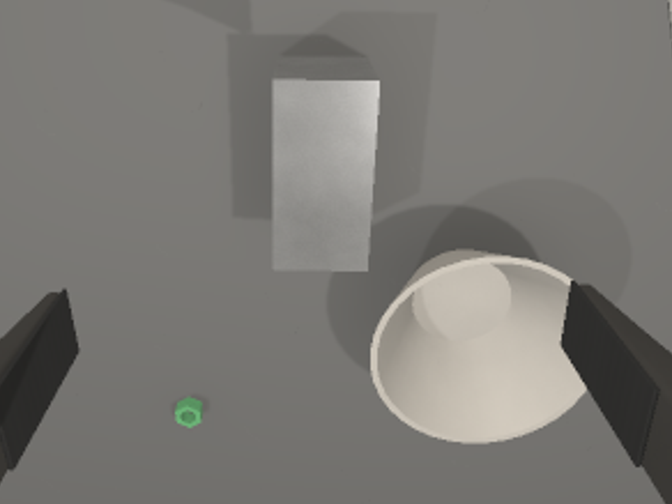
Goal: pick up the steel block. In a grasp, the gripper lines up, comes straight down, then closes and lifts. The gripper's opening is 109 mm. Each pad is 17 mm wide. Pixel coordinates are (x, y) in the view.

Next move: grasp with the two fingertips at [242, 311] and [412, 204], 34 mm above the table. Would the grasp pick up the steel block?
No
